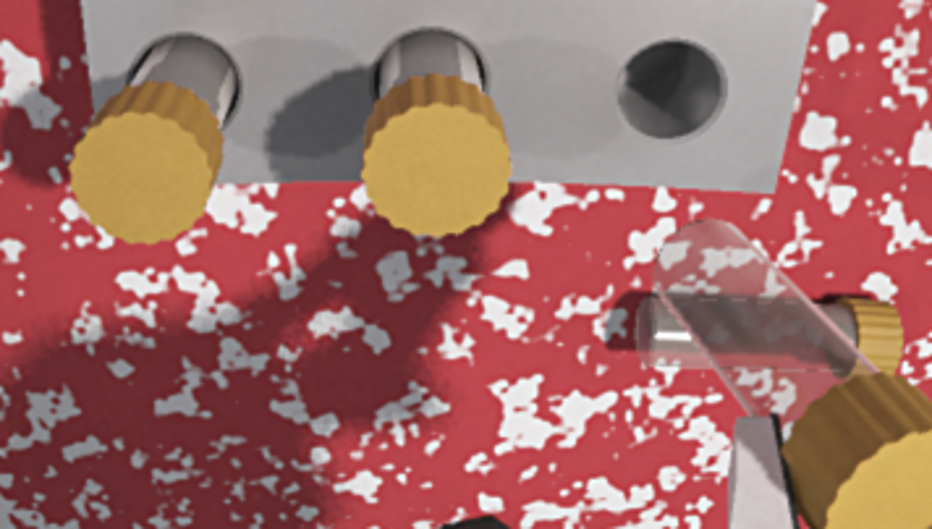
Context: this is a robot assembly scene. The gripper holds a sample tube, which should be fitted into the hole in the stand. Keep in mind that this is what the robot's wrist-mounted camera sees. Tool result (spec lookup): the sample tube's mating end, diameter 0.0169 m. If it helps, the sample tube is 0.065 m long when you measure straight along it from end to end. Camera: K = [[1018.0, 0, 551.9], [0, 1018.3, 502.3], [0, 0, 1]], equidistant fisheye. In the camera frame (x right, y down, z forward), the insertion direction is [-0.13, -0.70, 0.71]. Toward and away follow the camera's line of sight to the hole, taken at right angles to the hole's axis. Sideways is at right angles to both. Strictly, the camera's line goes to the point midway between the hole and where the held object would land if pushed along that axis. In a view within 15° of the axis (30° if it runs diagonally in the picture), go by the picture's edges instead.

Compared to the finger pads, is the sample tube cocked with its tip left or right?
Left
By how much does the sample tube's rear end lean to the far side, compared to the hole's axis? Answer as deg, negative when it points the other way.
-2
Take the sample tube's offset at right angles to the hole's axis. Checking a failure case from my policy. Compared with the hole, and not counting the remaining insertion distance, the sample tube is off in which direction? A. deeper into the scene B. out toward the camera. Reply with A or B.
A
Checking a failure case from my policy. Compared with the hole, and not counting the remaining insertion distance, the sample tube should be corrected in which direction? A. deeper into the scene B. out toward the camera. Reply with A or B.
B
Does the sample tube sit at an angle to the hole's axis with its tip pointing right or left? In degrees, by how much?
Left, 9°
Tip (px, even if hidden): [700, 264]
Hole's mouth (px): [671, 93]
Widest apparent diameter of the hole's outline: 106 px
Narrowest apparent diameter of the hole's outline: 95 px
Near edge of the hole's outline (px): [647, 49]
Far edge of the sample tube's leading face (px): [718, 298]
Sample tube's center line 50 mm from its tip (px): [847, 435]
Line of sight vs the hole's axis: 25°
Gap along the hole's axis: 30.2 mm
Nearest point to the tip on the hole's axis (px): [715, 165]
